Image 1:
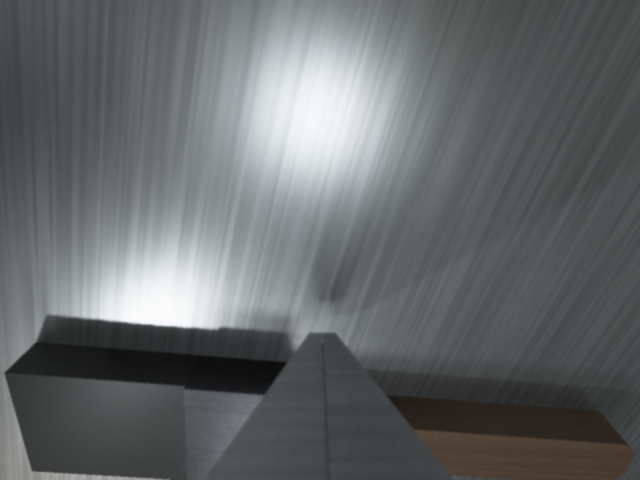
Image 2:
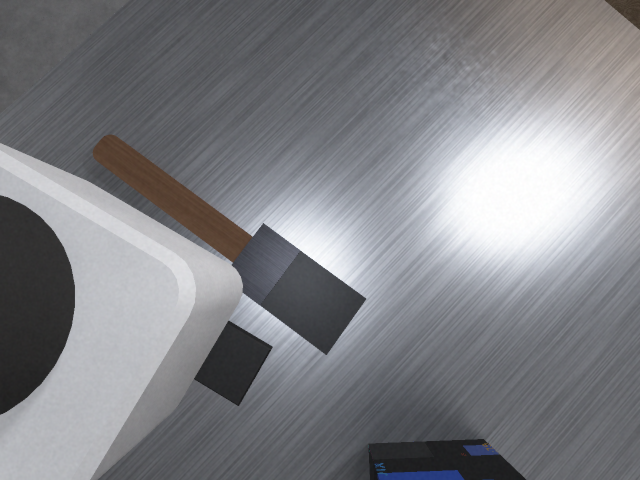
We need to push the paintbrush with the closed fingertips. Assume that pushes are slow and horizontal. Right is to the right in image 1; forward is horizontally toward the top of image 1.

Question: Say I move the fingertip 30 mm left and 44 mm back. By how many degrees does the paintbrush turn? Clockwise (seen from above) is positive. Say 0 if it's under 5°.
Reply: -20

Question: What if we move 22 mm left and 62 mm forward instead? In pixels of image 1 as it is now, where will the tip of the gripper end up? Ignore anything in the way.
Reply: (206, 82)
